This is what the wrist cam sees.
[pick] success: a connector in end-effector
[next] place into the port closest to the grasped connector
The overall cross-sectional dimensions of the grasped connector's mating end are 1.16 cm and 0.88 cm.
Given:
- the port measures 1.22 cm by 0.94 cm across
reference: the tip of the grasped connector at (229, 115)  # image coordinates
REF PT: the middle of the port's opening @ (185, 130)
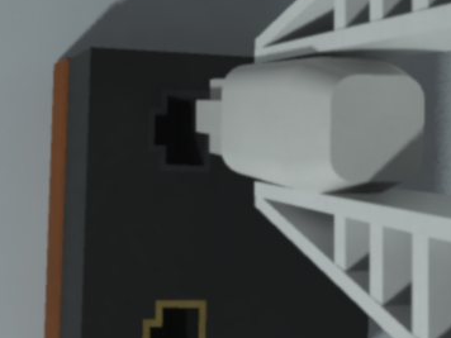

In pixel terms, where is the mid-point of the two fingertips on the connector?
(291, 122)

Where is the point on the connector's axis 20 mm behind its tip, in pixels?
(283, 120)

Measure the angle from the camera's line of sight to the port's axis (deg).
21.4

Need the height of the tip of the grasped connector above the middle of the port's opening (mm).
12.1

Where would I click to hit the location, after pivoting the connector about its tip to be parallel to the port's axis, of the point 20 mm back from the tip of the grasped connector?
(294, 109)

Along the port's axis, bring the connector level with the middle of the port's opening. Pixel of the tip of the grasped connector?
(199, 118)

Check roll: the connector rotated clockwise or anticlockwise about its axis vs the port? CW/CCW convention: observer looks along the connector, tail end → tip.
anticlockwise

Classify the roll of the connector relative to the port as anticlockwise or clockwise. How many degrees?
2.3° anticlockwise

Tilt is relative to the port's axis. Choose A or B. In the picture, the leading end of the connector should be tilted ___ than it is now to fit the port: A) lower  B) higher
A

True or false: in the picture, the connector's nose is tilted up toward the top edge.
True

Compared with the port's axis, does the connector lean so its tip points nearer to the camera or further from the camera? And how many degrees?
4.6° further

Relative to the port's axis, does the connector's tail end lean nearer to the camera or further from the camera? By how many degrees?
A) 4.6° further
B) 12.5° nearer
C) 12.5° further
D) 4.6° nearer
D

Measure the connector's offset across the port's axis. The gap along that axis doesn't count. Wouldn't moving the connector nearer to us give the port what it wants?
Yes

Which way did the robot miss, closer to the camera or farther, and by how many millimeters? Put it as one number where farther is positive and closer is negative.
+2.8 mm
